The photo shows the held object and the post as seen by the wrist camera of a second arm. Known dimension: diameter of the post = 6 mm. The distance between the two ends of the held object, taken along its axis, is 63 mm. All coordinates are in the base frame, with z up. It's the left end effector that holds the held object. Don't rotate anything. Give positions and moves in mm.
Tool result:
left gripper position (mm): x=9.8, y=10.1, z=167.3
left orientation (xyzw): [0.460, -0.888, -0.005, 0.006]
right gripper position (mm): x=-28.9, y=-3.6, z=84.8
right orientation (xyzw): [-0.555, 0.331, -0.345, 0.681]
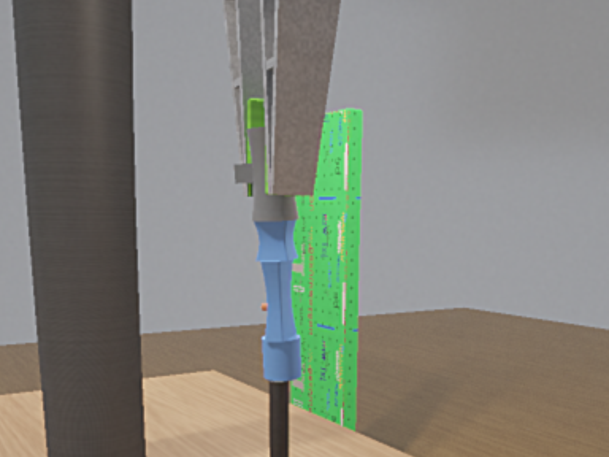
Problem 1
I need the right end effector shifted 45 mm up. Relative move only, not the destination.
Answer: x=0.0, y=0.0, z=45.0
